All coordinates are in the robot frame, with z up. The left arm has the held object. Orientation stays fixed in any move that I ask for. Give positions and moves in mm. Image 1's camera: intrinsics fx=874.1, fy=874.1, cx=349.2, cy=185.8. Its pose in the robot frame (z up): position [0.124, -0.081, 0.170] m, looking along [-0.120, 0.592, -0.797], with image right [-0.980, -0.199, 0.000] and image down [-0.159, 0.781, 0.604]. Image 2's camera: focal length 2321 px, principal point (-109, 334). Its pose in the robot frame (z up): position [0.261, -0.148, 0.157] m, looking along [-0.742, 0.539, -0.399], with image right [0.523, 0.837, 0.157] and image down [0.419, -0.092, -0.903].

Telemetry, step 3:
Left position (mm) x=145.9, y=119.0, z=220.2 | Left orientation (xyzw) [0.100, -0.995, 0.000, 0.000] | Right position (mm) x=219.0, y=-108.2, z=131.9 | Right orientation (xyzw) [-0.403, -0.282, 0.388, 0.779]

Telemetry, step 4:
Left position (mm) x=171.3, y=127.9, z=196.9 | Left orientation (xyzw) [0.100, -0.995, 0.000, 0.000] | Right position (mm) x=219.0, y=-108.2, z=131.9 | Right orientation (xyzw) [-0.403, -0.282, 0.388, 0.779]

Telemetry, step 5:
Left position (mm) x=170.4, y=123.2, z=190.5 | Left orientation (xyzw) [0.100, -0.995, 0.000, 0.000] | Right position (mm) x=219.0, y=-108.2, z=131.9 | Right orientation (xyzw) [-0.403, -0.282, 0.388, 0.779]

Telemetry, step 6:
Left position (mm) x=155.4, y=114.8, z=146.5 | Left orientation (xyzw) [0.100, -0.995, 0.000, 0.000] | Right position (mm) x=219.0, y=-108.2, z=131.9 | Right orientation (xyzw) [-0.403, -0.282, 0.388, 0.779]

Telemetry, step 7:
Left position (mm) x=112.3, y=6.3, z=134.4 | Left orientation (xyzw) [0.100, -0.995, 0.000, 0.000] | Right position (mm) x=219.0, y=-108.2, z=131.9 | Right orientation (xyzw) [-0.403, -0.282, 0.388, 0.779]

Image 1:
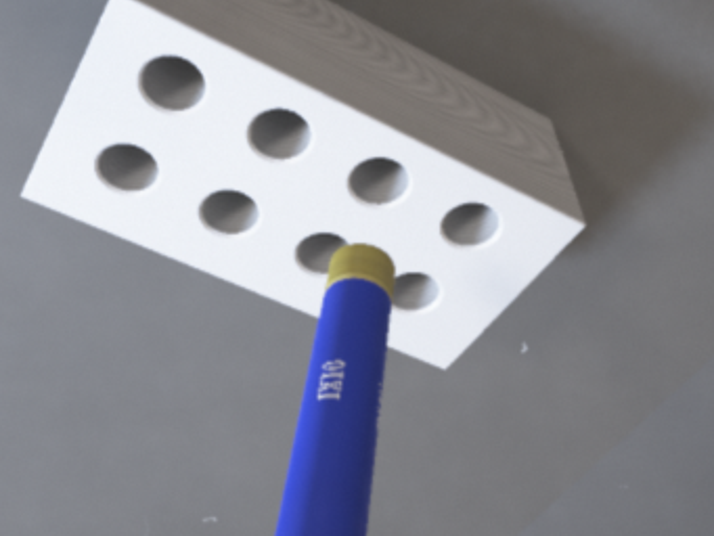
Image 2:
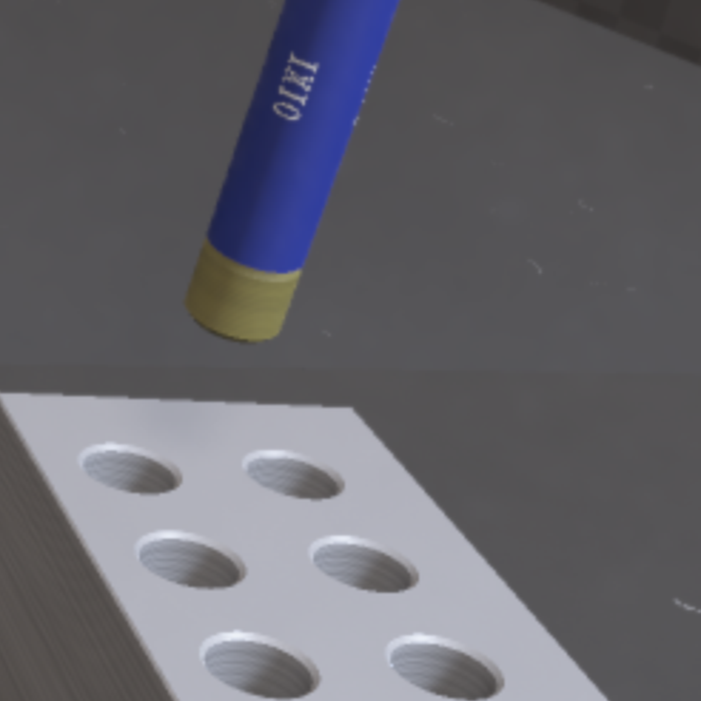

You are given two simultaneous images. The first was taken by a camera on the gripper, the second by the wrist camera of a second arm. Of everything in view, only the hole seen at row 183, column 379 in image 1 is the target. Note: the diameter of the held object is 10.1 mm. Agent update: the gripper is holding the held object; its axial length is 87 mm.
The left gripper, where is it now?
x=112.3, y=6.3, z=134.4

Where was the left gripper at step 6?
x=155.4, y=114.8, z=146.5

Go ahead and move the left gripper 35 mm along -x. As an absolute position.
x=77.3, y=6.3, z=134.4

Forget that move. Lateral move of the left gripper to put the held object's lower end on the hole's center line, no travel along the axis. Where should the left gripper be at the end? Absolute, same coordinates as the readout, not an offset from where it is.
x=107.1, y=14.0, z=134.4
